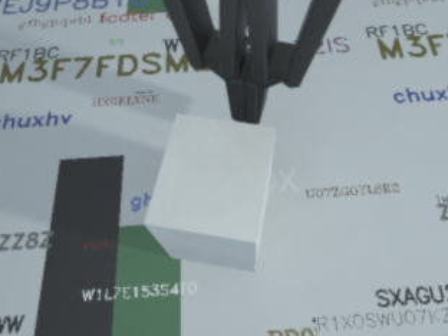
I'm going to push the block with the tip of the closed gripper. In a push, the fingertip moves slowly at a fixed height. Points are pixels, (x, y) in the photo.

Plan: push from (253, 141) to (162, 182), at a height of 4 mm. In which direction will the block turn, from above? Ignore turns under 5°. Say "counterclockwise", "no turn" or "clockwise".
counterclockwise
